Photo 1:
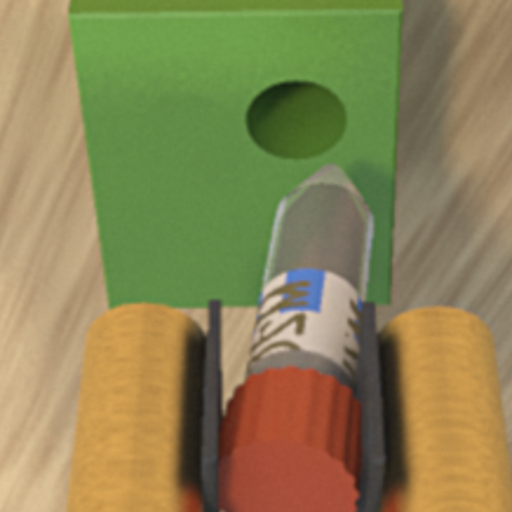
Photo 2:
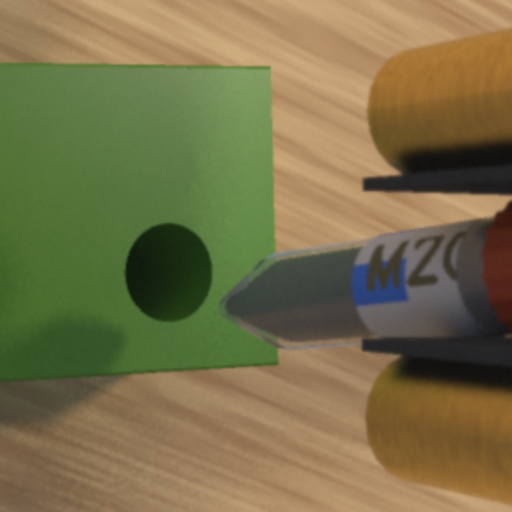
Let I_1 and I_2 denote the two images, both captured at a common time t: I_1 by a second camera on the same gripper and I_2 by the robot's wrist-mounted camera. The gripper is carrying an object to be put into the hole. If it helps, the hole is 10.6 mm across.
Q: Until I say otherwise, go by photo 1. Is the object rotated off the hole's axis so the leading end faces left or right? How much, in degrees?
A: 6 deg right
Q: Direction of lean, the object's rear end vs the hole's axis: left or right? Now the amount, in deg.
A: 6 deg left
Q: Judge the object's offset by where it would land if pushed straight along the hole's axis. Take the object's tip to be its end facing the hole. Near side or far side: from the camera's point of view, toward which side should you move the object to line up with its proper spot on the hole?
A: Far side
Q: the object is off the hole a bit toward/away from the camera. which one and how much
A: toward, 0.8 mm
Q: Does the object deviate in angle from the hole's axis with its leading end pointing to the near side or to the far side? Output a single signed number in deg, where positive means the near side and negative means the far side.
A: -6
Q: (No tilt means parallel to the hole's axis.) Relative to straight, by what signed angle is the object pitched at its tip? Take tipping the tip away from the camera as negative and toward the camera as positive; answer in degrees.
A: -6°
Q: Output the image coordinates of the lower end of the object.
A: (331, 173)
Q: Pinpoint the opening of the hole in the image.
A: (296, 120)
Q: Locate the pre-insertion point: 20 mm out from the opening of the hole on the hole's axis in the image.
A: (298, 252)
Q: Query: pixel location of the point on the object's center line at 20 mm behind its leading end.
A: (313, 298)
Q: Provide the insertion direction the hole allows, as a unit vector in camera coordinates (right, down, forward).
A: [-0.02, -0.71, 0.70]
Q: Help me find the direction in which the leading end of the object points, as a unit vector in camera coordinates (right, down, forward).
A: [0.09, -0.63, 0.77]
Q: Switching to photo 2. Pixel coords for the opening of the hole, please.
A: (169, 272)
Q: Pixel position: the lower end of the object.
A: (228, 307)
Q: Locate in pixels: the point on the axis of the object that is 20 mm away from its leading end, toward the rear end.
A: (378, 289)
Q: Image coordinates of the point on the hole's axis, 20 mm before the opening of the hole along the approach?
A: (282, 275)
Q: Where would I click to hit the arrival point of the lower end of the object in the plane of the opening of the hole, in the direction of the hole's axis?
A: (177, 304)
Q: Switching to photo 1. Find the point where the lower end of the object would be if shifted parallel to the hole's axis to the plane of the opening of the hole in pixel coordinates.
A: (329, 113)
